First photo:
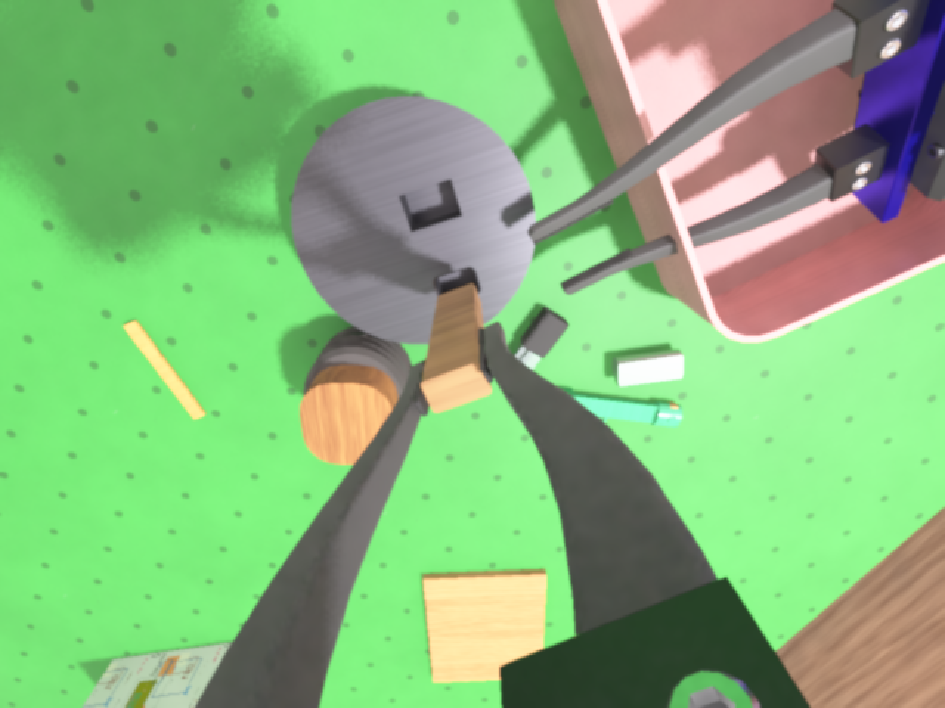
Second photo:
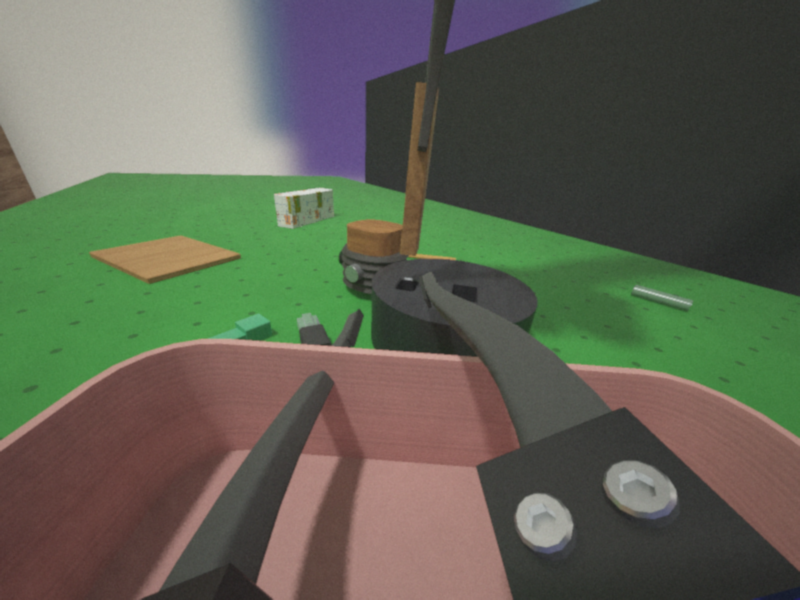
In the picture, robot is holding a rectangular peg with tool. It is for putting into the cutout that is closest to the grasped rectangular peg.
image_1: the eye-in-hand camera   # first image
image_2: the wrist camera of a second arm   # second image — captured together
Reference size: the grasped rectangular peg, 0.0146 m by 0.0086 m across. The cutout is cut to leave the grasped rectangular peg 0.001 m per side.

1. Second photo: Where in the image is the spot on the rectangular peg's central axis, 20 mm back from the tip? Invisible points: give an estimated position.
(413, 213)

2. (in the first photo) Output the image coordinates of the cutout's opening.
(457, 285)

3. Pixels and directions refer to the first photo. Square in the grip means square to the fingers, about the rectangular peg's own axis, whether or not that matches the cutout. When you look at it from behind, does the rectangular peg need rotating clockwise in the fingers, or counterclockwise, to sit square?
counterclockwise

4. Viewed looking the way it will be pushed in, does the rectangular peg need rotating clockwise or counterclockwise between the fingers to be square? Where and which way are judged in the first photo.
counterclockwise

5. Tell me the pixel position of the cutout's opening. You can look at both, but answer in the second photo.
(407, 284)

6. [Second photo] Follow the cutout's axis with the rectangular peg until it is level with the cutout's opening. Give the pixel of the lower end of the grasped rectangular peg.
(407, 284)

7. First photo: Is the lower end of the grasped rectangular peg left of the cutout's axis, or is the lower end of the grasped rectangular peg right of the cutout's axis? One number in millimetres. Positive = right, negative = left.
0.9

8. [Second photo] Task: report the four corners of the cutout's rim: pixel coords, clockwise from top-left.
(401, 277), (419, 280), (413, 291), (394, 288)

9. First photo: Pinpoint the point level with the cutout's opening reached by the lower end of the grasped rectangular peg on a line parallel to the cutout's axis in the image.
(459, 285)

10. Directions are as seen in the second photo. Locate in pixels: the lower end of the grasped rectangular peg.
(409, 250)

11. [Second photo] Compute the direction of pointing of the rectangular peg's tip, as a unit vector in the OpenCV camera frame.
[-0.09, 0.88, 0.46]

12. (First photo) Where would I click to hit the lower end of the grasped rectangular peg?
(459, 300)

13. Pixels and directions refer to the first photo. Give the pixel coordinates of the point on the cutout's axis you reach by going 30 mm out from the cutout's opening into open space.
(456, 310)

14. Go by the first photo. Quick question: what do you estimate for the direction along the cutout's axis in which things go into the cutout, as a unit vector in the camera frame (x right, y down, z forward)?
[-0.02, -0.41, 0.91]

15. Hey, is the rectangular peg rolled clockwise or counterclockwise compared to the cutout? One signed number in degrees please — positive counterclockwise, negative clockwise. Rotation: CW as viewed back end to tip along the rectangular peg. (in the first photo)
4

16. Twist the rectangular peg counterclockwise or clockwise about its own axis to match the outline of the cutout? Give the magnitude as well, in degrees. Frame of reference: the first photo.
4 deg clockwise

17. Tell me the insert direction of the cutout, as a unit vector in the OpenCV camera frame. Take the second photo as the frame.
[-0.06, 0.89, 0.45]

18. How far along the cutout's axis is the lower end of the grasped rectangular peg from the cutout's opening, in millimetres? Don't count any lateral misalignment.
19.9 mm

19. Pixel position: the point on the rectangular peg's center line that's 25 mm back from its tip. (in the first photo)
(458, 321)

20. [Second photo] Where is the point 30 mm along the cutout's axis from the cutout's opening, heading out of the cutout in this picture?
(411, 232)

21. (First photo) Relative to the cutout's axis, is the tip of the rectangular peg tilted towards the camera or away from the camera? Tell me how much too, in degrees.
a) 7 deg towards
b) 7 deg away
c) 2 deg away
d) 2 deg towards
c

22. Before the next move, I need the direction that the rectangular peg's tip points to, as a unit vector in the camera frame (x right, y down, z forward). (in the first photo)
[-0.02, -0.38, 0.93]
